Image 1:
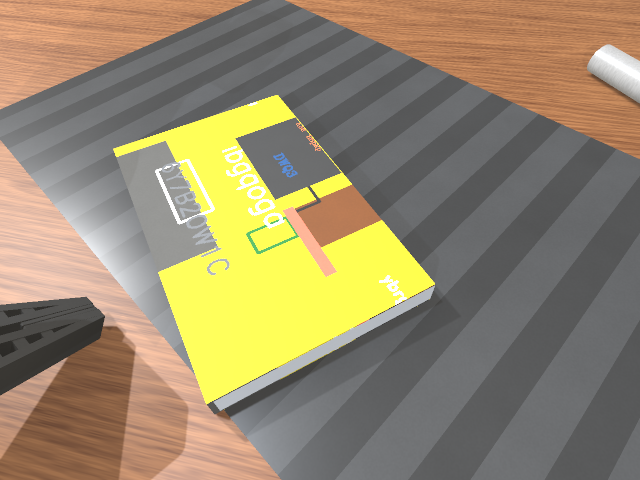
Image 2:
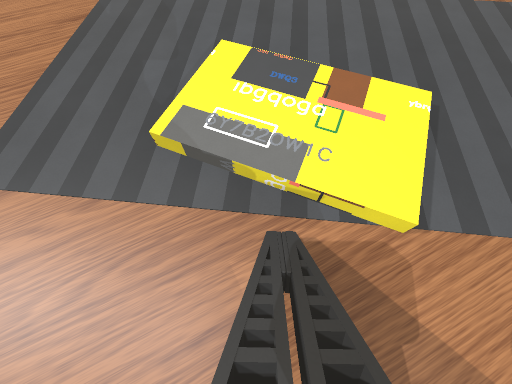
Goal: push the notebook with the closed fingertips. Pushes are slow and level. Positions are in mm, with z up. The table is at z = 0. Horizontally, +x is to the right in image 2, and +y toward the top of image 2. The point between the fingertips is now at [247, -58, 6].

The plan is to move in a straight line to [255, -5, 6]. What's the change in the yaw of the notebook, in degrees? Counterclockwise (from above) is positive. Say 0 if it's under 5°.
0

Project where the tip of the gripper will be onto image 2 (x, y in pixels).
[291, 144]

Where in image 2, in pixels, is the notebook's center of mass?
[295, 118]

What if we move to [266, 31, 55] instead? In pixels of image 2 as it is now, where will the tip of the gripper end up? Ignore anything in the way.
[324, 6]

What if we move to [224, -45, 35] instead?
[221, 182]
